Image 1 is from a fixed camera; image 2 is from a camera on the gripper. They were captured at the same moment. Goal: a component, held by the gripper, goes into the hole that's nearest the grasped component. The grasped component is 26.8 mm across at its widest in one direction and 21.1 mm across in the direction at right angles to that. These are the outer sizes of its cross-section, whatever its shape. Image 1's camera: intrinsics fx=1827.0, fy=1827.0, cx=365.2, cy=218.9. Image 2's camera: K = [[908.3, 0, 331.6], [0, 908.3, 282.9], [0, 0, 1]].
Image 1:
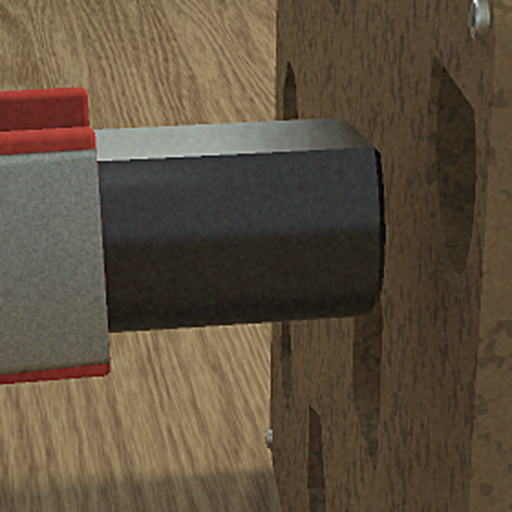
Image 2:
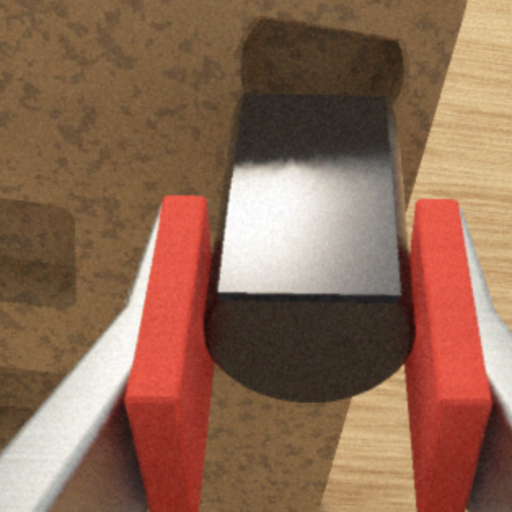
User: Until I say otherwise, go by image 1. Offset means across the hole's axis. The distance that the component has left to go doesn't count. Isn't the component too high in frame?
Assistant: No

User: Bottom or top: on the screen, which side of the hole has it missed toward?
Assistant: bottom

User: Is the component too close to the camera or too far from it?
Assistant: Too far

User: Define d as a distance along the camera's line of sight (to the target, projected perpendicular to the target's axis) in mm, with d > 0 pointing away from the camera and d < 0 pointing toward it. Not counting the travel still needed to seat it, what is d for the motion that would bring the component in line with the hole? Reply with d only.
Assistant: -1.8

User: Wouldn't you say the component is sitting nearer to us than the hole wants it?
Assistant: No

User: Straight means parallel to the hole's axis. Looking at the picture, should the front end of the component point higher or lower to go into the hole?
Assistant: lower

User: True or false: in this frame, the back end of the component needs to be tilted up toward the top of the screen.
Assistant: True
